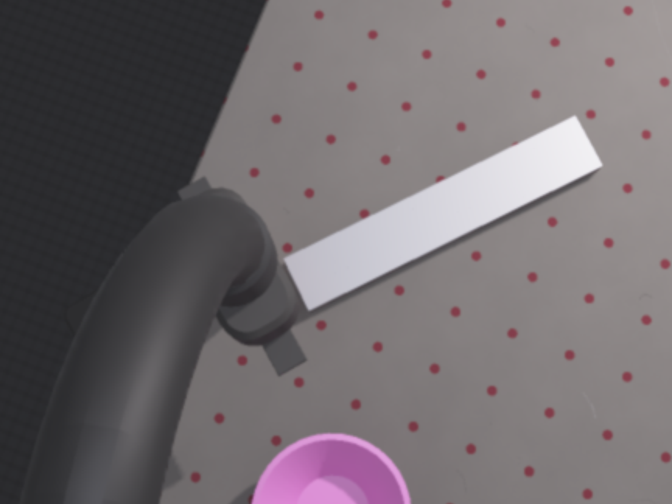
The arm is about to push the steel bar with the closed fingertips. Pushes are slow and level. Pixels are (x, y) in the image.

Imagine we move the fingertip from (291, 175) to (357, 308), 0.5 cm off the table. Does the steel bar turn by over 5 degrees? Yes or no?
Yes
